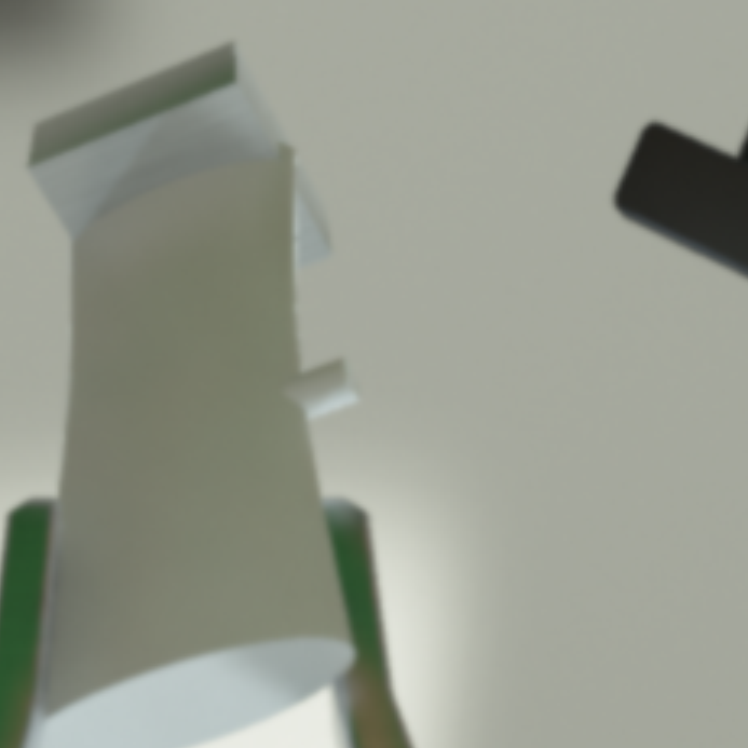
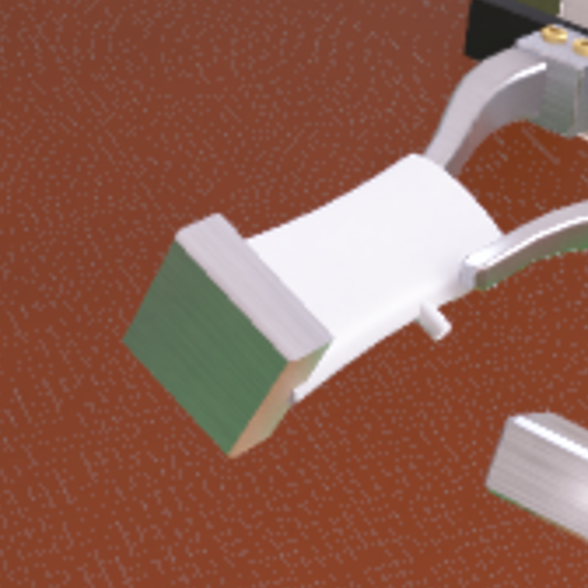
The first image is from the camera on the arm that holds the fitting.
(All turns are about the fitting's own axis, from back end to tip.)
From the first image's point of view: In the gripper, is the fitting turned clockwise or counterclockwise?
counterclockwise
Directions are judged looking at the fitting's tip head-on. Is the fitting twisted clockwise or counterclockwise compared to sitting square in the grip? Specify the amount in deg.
26° clockwise
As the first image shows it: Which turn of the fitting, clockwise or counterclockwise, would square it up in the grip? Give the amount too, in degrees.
26° clockwise
